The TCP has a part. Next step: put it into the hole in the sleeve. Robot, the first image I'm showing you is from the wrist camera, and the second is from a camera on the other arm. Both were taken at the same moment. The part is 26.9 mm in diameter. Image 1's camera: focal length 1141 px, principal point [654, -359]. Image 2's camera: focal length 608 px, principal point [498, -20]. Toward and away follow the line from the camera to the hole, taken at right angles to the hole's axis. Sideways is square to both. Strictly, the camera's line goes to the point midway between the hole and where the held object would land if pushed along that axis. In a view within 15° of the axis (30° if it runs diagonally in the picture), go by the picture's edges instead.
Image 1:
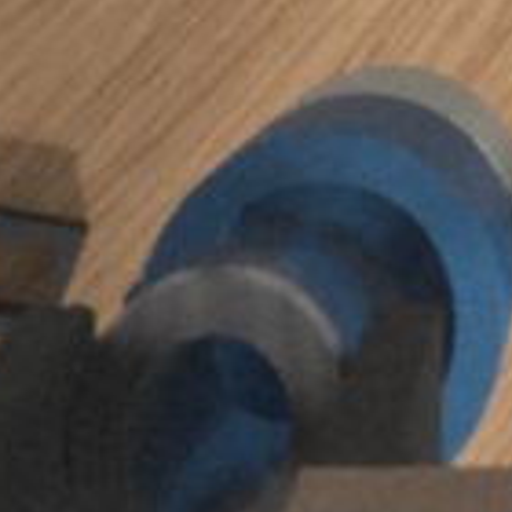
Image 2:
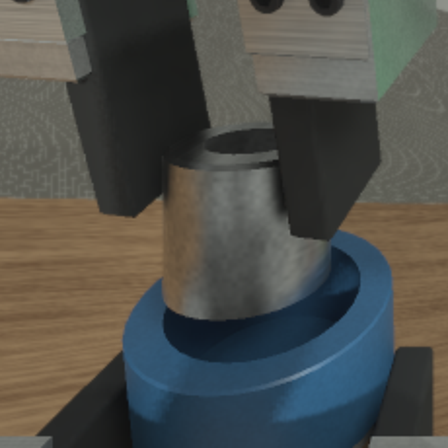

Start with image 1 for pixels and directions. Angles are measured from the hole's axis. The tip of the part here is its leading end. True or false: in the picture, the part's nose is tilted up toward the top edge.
False
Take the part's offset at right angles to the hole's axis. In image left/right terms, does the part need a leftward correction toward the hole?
No
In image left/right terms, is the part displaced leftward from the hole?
Yes
